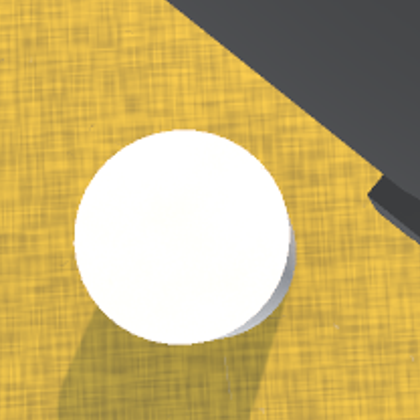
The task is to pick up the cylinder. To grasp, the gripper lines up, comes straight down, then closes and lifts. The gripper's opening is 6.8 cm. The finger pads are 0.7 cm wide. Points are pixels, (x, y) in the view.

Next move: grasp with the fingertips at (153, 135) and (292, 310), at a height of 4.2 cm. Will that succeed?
Yes
